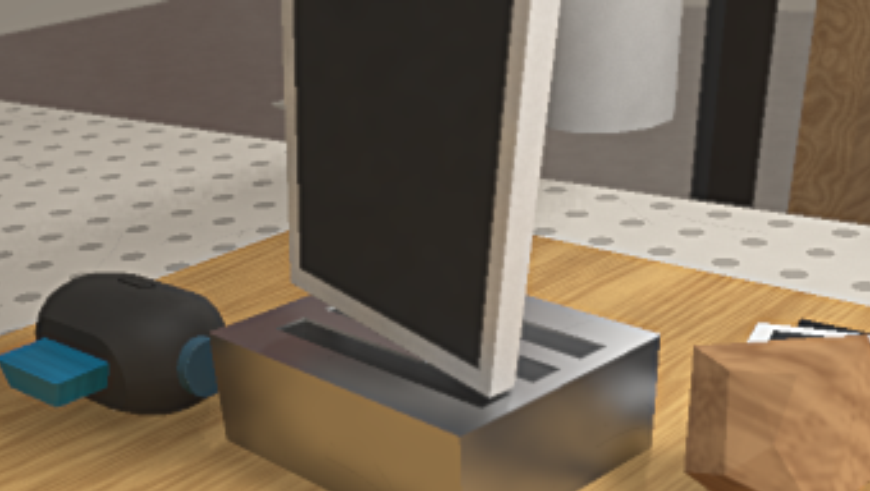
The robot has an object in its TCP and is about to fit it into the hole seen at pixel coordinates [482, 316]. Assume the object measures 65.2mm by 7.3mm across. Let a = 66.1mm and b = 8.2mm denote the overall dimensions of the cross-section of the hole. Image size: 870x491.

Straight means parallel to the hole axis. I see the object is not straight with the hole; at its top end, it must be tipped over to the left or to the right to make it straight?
It must be tipped to the left.
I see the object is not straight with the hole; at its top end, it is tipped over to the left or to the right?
It is tipped to the right.
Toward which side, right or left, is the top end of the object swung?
right
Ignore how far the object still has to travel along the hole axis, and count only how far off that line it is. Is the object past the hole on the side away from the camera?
No
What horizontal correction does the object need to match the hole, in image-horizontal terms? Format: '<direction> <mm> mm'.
right 20.0 mm
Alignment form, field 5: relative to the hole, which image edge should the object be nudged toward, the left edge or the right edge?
Right edge
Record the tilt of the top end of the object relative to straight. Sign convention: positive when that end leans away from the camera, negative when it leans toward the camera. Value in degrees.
-6°
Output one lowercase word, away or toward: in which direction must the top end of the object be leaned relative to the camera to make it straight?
away
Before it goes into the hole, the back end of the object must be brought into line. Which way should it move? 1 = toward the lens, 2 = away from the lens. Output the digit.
2
